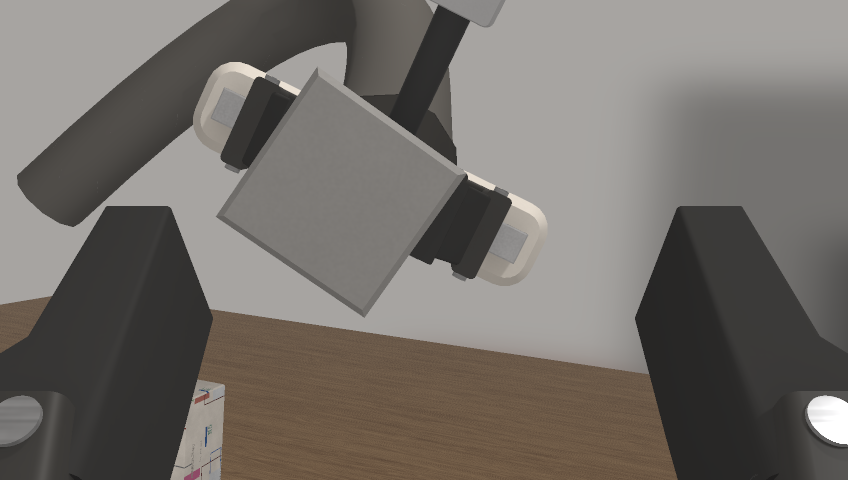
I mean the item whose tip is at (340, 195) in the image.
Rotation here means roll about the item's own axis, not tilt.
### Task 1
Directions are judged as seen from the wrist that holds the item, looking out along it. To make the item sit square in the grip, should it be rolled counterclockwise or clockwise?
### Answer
Clockwise
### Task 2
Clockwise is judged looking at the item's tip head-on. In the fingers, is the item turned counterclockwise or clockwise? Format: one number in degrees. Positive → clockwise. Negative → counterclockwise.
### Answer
9
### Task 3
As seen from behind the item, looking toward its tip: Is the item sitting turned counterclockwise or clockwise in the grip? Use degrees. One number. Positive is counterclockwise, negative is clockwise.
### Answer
9
